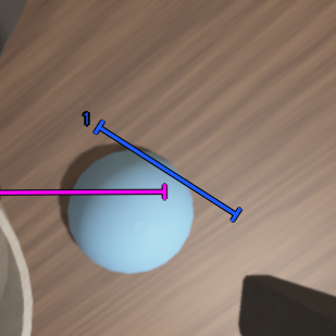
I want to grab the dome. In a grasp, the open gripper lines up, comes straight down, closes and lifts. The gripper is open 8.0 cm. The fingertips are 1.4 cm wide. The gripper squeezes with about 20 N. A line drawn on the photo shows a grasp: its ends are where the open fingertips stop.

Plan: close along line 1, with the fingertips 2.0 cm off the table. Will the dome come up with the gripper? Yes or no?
No
